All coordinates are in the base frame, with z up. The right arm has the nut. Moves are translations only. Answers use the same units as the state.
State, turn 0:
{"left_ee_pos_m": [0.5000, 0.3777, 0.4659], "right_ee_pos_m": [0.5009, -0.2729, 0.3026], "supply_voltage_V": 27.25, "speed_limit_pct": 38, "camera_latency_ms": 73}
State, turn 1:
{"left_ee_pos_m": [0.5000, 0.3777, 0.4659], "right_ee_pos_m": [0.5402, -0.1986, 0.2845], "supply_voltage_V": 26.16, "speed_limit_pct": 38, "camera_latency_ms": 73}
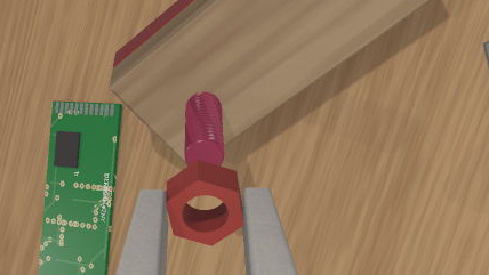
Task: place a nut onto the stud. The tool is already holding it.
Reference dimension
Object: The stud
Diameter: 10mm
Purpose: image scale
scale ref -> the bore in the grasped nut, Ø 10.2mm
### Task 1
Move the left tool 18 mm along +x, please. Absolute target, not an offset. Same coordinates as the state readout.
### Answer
[0.5180, 0.3777, 0.4659]
